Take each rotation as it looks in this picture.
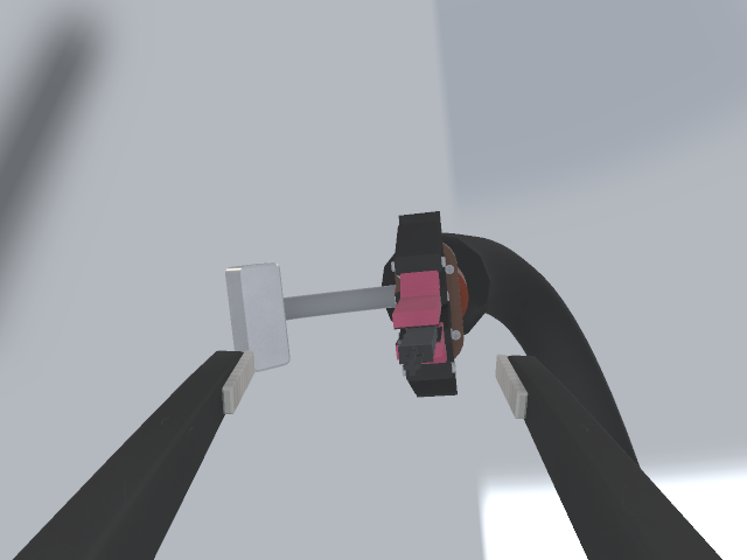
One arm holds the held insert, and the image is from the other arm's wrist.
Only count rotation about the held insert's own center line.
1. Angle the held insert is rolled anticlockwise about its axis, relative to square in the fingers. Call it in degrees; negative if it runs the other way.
0
